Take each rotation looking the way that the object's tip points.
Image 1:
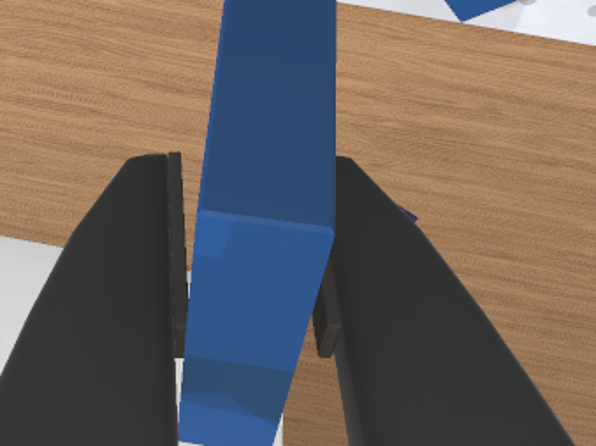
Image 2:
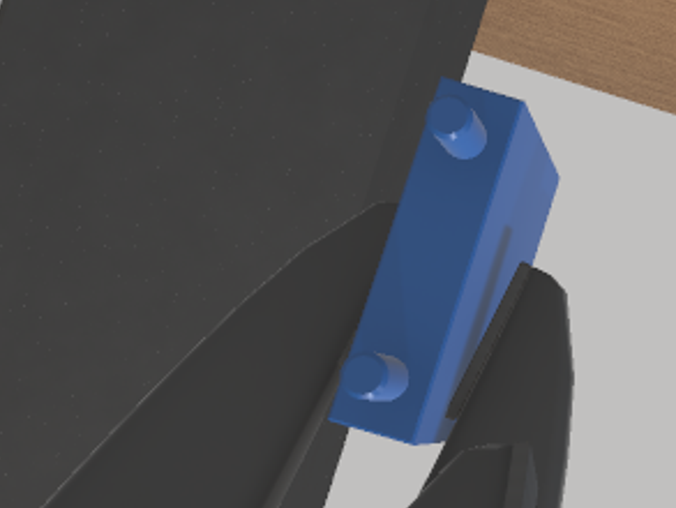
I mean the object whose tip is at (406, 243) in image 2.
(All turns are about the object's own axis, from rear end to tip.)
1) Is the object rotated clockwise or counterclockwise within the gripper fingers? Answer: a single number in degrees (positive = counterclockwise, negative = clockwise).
-9
